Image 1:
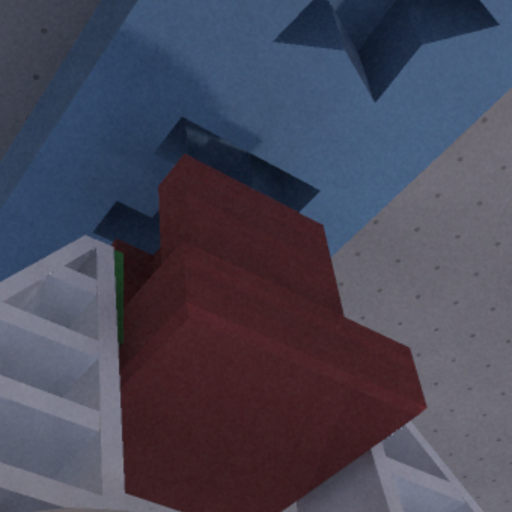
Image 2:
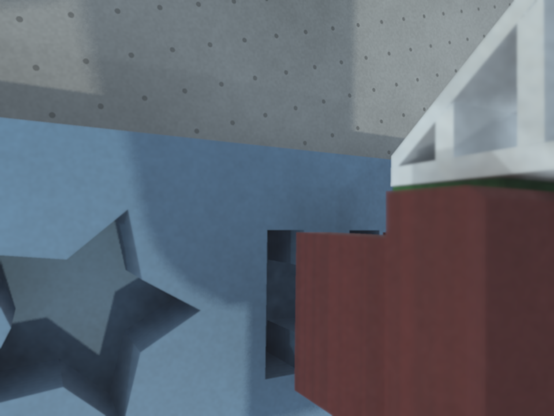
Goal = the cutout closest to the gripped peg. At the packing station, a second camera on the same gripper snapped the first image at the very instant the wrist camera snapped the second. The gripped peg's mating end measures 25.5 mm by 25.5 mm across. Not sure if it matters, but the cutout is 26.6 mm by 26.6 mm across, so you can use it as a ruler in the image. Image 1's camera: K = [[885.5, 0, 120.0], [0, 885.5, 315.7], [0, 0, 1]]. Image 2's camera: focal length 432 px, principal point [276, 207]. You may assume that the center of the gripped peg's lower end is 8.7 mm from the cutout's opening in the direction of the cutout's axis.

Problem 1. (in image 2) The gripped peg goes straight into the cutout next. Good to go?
Yes. It's lined up and straight, so guide it straight in.
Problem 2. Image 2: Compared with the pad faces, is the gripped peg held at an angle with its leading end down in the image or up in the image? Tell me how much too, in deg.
0°
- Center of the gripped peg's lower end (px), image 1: [206, 245]
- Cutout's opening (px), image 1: [203, 212]
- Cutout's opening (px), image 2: [326, 298]
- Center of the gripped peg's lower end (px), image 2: [356, 304]
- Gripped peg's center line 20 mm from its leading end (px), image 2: [451, 330]
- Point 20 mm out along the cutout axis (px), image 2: [403, 320]
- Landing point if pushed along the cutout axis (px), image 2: [328, 296]
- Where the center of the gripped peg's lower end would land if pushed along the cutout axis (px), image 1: [202, 209]
